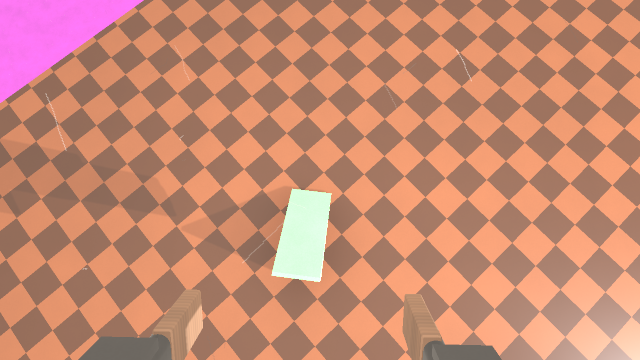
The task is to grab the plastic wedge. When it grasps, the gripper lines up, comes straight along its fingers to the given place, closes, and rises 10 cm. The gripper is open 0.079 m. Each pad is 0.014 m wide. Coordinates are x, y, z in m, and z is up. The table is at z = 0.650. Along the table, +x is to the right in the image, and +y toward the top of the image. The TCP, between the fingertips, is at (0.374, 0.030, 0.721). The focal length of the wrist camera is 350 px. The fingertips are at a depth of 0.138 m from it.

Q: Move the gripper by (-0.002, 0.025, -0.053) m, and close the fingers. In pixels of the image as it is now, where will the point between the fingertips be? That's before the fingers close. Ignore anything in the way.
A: (305, 251)

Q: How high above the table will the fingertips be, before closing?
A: 0.018 m

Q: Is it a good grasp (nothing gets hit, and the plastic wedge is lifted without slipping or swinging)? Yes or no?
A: Yes
